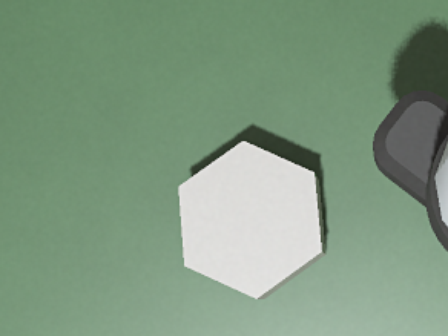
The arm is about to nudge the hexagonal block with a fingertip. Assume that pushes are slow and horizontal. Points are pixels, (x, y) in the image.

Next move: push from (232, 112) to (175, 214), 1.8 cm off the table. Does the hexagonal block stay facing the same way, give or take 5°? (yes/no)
no
